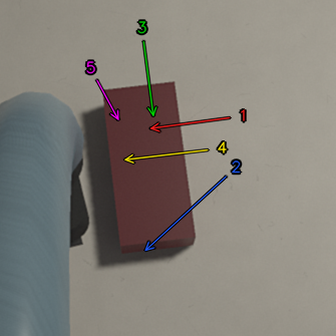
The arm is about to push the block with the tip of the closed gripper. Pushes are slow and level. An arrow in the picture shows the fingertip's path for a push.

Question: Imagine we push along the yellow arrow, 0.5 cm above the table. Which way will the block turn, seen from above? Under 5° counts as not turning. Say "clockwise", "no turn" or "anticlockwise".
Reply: anticlockwise
